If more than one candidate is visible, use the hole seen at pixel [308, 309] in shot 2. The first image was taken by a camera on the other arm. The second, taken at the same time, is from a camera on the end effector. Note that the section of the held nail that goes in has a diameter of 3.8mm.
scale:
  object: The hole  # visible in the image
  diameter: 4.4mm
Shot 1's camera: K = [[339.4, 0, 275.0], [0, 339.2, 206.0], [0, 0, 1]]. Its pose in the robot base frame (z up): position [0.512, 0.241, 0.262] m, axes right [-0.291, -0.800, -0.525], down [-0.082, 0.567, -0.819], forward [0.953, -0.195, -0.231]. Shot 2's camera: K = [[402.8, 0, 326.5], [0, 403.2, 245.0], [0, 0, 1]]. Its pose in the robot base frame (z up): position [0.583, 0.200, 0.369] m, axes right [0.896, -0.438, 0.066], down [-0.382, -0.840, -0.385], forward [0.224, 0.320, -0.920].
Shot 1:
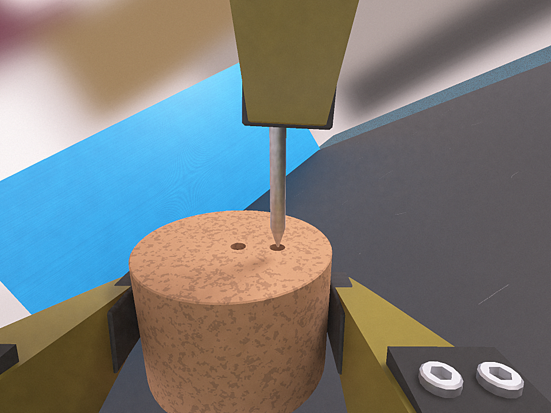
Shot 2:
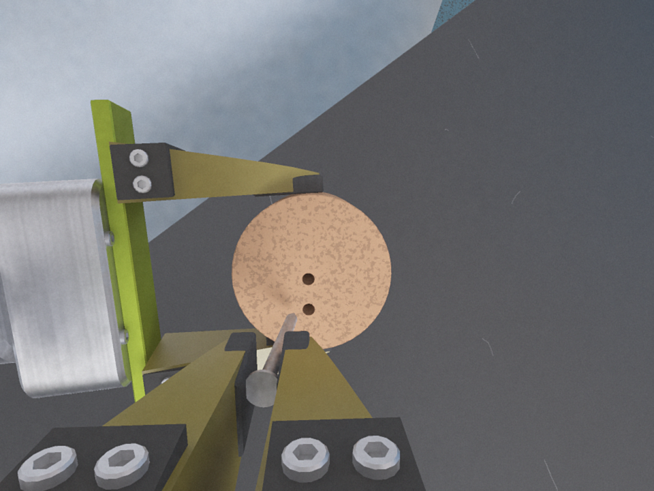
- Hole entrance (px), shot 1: (277, 247)
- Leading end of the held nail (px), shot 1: (277, 246)
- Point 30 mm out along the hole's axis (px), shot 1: (277, 137)
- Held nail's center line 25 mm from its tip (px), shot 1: (277, 153)
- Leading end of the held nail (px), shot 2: (293, 313)
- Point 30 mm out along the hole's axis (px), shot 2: (308, 344)
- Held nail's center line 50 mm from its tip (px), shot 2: (263, 387)
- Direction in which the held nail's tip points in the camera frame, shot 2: [0.05, -0.16, 0.99]
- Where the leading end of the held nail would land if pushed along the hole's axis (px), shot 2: (294, 310)
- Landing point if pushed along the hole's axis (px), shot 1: (277, 256)

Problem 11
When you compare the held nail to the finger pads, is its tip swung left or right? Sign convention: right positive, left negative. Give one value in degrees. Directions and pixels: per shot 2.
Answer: 5

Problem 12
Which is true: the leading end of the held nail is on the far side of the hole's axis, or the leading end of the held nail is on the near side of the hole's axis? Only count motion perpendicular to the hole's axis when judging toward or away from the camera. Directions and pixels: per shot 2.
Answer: Far side

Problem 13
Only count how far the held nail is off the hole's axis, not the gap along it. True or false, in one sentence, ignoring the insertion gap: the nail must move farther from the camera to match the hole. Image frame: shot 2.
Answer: False, it must not move farther from the camera.

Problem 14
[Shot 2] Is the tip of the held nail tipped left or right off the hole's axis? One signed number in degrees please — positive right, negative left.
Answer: 5

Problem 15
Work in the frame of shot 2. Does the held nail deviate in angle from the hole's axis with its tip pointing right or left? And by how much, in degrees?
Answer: Right, 5°

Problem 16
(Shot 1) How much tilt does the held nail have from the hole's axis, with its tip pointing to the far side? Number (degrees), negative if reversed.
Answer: 5

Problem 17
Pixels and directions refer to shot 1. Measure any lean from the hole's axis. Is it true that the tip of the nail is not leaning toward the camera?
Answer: Yes
